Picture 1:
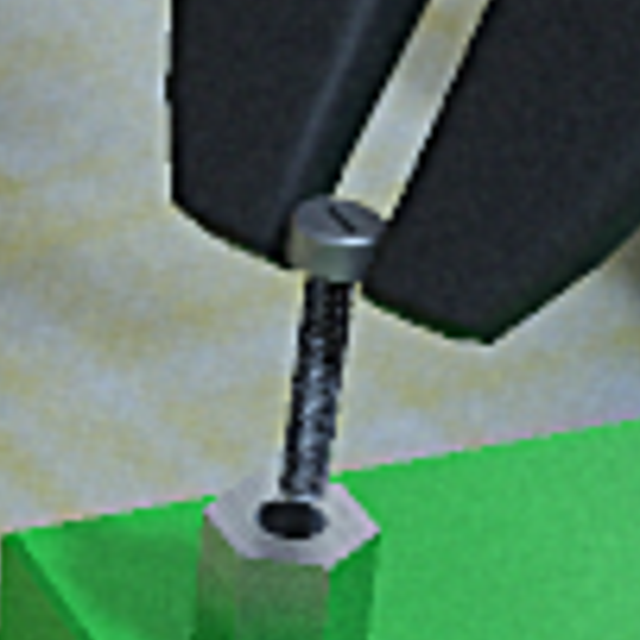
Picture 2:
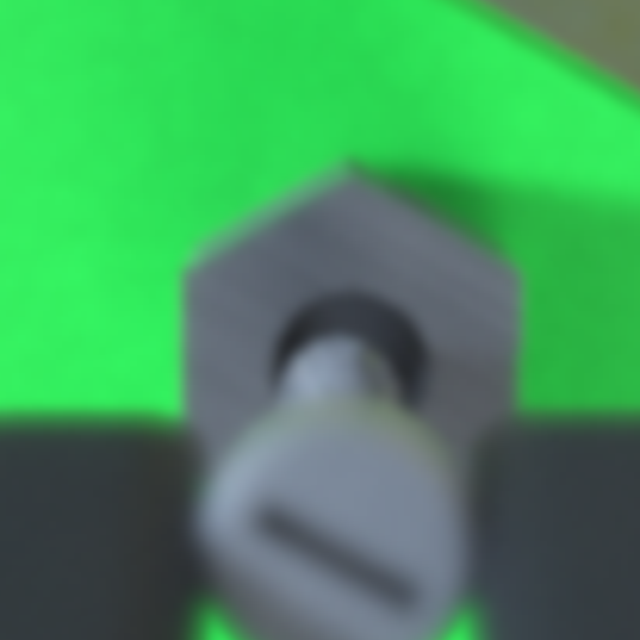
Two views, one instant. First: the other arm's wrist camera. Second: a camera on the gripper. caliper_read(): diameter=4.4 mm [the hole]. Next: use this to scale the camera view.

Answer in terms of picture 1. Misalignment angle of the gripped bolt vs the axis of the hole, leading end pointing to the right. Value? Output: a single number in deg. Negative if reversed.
-2

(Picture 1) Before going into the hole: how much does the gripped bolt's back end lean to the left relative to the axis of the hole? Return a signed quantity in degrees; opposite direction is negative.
-2

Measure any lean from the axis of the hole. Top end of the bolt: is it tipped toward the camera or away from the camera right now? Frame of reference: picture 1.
away
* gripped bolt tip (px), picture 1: x=302, y=491
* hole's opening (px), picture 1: x=291, y=519
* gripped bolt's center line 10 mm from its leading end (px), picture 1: x=322, y=345
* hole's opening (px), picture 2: x=350, y=370
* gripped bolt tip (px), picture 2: x=338, y=393
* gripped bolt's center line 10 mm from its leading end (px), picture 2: x=338, y=472
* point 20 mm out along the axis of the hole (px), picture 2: x=354, y=485
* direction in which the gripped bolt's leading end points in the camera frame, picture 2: [-0.01, -0.25, 0.97]
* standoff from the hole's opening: 2.0 mm
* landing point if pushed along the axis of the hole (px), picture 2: x=338, y=384
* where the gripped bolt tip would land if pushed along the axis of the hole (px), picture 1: x=299, y=518

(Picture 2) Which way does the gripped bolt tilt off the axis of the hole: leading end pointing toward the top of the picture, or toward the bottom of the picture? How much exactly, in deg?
3° up
